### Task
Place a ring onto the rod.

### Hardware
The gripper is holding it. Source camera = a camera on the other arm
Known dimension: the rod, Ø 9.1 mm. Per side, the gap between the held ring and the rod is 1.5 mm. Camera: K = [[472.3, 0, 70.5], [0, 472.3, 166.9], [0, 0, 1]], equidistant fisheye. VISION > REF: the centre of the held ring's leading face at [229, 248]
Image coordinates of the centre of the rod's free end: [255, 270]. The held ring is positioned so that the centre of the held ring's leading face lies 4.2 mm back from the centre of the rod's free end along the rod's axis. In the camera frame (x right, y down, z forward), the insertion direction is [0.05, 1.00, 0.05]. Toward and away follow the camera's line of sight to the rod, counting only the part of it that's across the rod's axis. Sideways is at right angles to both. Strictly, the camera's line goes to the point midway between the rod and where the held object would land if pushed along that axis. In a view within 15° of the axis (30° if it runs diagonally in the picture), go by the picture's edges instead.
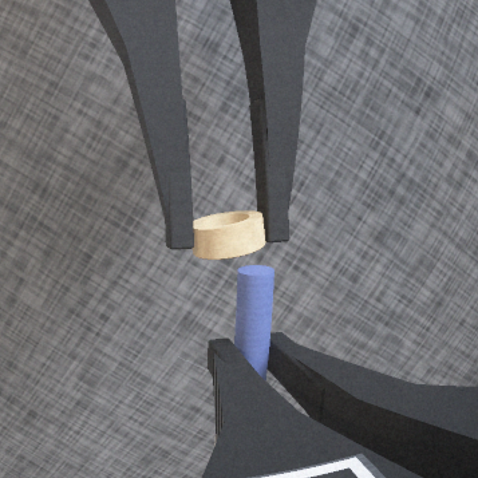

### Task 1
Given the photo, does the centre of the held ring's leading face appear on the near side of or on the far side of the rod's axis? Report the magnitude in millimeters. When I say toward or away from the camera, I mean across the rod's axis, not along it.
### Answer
far side, 5 mm
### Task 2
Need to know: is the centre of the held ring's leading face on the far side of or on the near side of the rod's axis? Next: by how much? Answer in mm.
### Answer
far side, 5 mm
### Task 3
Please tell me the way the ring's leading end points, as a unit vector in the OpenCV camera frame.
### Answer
[0.18, 0.98, 0.05]
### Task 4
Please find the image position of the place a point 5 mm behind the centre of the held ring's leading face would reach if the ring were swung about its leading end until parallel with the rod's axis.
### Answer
[229, 228]
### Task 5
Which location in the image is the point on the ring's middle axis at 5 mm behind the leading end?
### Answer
[226, 229]
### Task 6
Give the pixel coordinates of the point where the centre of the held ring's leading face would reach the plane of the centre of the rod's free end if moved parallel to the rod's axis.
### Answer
[229, 264]
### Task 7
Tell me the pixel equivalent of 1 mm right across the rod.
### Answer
4.1
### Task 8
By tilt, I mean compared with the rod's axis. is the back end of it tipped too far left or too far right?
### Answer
left
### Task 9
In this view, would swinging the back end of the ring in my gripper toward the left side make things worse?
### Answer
Yes
